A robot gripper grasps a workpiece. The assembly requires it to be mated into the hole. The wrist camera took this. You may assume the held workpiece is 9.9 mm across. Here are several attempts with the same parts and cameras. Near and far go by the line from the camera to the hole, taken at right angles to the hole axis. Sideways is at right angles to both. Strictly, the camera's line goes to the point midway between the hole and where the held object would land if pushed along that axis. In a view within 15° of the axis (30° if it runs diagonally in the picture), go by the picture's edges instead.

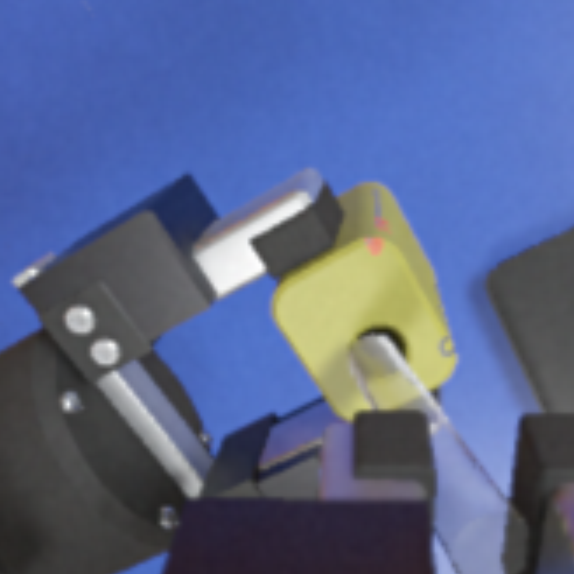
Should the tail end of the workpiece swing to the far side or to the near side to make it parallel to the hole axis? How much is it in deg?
far side, 5°
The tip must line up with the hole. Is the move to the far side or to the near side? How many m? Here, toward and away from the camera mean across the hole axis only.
far side, 0.001 m
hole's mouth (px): [379, 354]
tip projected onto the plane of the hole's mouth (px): [371, 348]
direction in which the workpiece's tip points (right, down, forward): [-0.21, -0.40, 0.89]

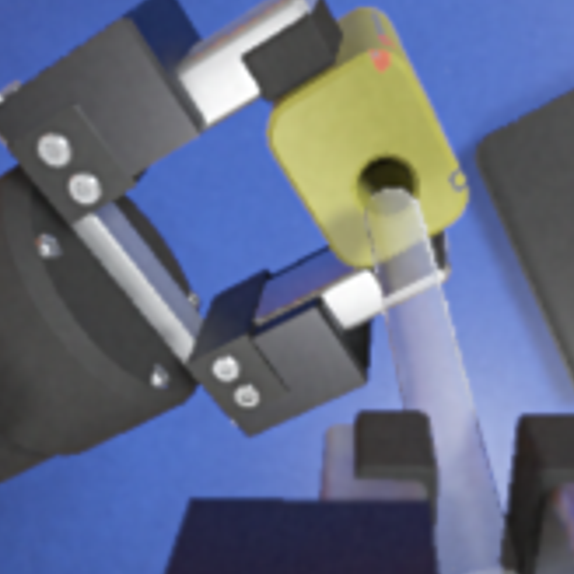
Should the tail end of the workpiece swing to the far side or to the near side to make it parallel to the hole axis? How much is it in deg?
near side, 17°
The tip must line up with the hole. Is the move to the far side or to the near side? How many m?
0.000 m
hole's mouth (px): [385, 188]
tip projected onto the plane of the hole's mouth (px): [387, 189]
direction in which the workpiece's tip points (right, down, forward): [-0.15, -0.79, 0.60]

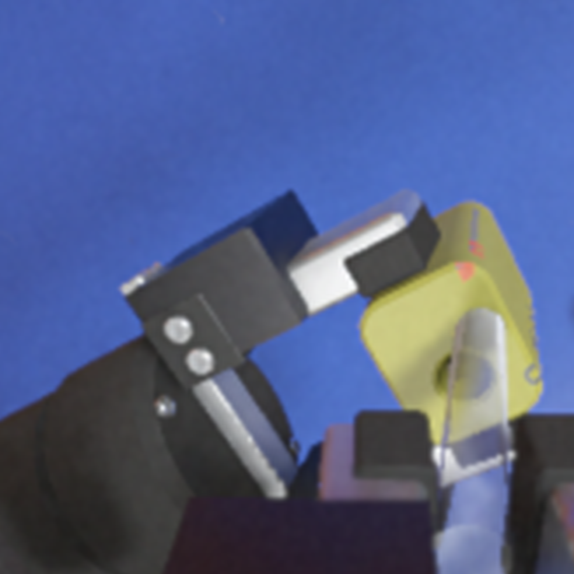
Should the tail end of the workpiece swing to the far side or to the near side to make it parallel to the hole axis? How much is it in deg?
0°
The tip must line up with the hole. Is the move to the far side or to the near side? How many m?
far side, 0.010 m
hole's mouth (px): [464, 378]
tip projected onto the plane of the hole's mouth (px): [479, 330]
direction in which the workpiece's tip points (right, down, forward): [0.10, -0.49, 0.87]

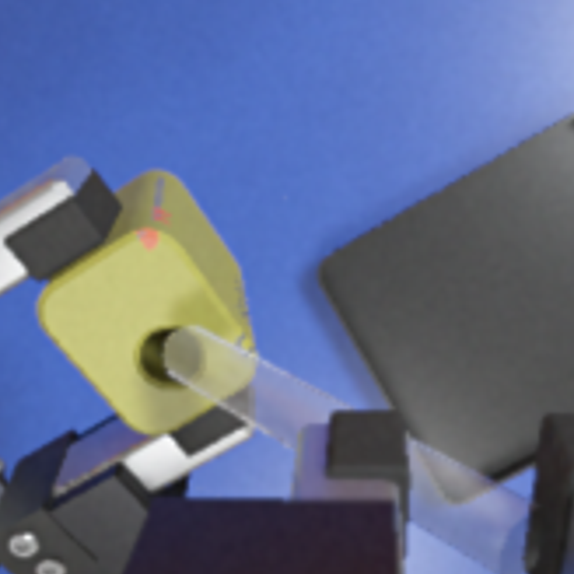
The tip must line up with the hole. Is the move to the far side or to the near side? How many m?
far side, 0.004 m
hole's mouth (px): [170, 358]
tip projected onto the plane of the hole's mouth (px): [186, 338]
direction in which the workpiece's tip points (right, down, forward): [-0.70, -0.38, 0.61]

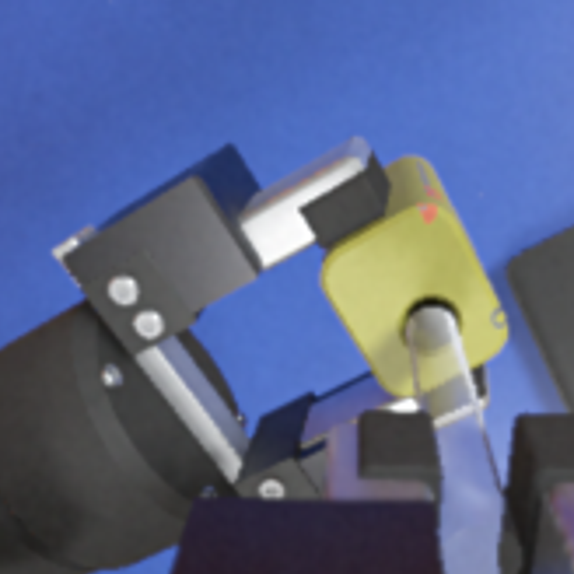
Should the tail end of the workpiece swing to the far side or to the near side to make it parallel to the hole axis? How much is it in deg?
0°
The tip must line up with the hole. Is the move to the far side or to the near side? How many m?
0.000 m
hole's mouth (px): [430, 326]
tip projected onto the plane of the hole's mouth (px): [430, 326]
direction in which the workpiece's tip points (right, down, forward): [-0.04, -0.49, 0.87]

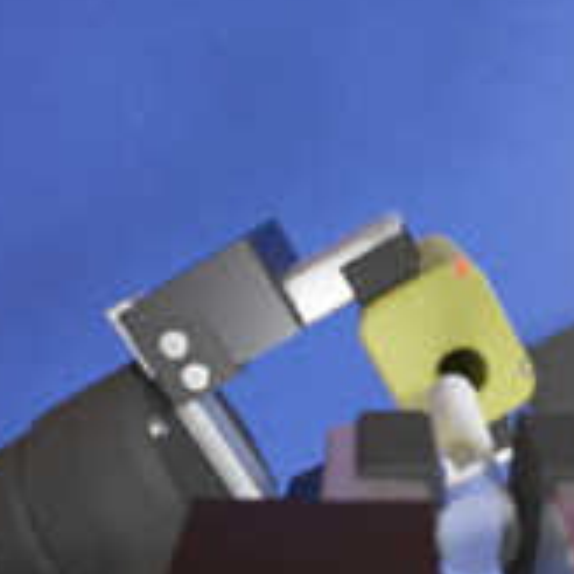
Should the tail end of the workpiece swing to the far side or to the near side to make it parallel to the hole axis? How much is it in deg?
far side, 6°
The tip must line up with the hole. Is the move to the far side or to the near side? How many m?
near side, 0.001 m
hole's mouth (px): [461, 375]
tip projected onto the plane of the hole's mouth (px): [446, 388]
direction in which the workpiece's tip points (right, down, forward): [0.02, -0.28, 0.96]

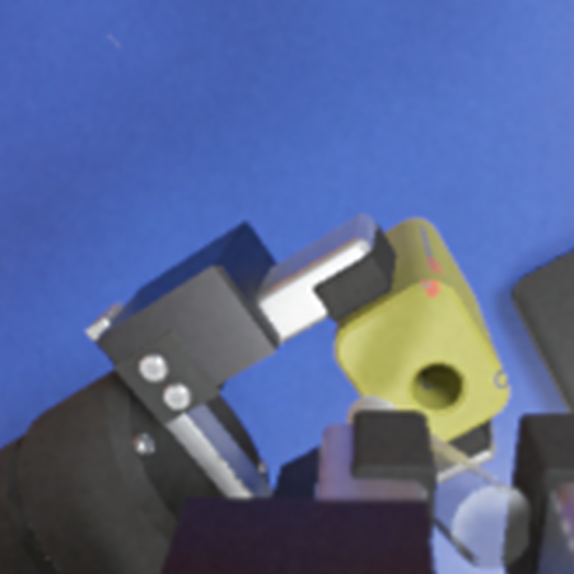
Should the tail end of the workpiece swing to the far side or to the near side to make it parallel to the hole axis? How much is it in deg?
far side, 16°
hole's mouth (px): [437, 389]
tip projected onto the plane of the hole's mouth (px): [368, 395]
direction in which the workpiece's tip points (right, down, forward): [-0.22, -0.21, 0.95]

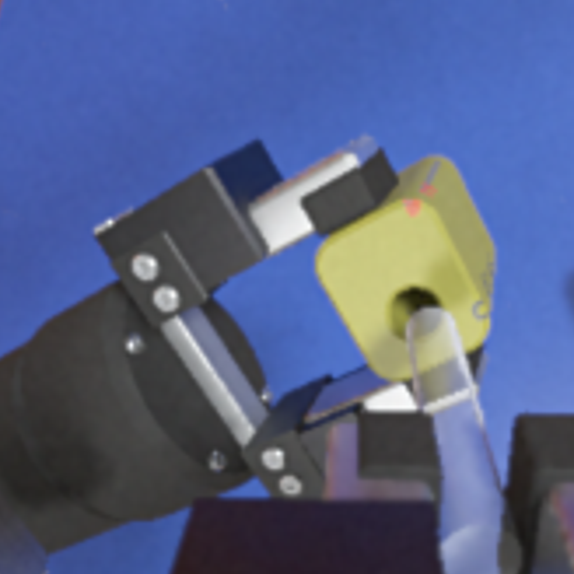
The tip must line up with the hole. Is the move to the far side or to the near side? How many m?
far side, 0.003 m
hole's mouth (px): [414, 314]
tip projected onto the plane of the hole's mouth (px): [436, 309]
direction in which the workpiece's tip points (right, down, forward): [-0.04, -0.49, 0.87]
